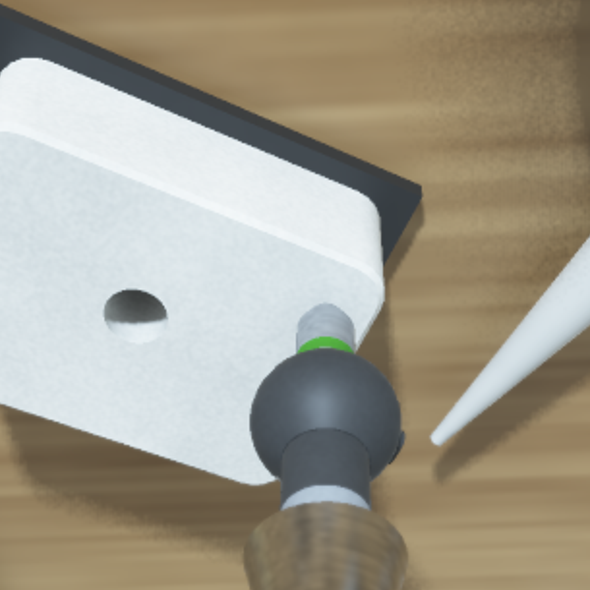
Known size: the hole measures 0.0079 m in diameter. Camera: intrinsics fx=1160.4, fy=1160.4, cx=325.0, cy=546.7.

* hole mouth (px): (135, 316)
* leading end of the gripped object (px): (325, 318)
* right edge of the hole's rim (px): (167, 320)
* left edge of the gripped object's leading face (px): (307, 316)
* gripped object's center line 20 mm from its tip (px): (325, 422)
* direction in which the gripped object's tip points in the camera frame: [0.00, -0.71, 0.70]
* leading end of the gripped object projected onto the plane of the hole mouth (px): (325, 317)
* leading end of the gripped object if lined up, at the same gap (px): (135, 317)
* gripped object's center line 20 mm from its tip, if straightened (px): (325, 422)
